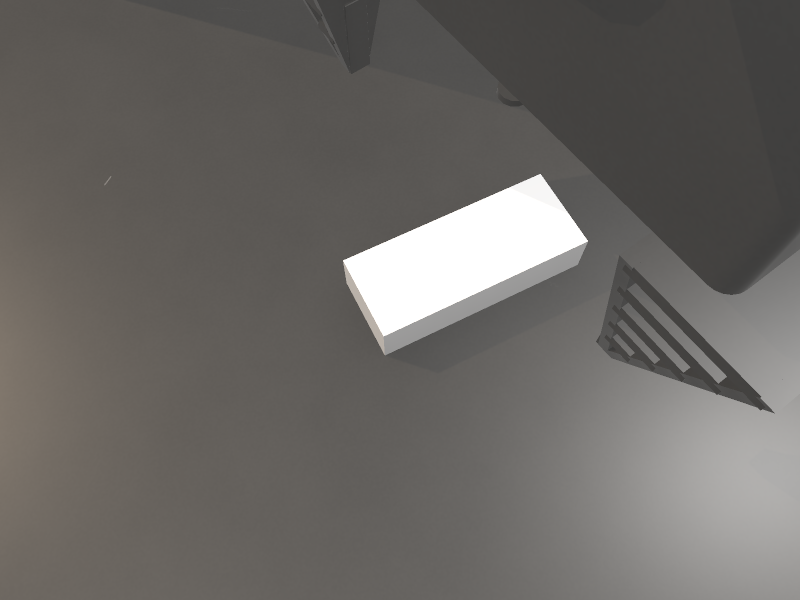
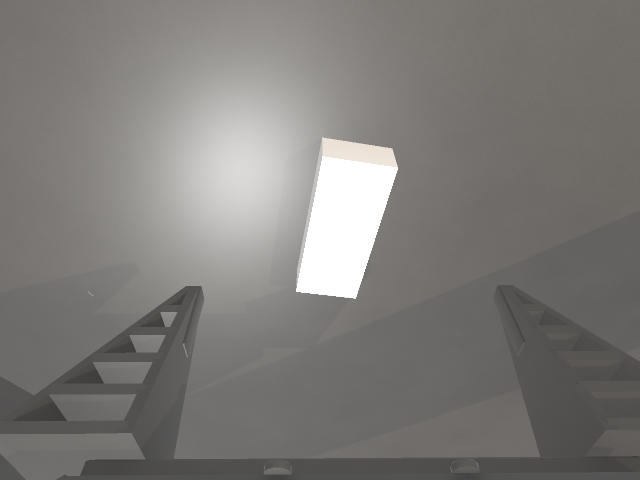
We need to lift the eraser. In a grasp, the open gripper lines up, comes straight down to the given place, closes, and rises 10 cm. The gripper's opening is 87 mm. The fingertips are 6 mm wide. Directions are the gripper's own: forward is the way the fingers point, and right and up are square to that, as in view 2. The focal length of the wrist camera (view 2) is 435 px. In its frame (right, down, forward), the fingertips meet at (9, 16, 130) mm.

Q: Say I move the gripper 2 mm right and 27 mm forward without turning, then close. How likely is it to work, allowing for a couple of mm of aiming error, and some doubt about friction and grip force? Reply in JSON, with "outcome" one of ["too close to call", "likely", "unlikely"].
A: {"outcome": "too close to call"}
